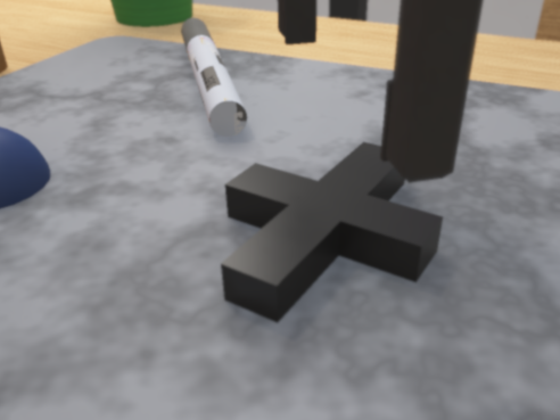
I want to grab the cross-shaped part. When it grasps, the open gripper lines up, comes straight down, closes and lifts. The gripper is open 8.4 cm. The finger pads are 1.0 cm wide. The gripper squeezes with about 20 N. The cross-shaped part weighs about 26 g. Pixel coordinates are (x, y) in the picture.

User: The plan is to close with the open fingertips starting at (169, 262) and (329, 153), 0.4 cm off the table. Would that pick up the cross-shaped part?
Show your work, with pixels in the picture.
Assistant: Way in: clear.
The fingers overlap it by 0.9 cm from their tips.
Width at the pads: 1.7 cm
Once gripped, the pads press on it head-on.
Weight: about 26 g
Center of mass: (328, 217), 2.6 cm horizontally from the middle of where it's gripped
The pads can hold that.
Answer: Yes
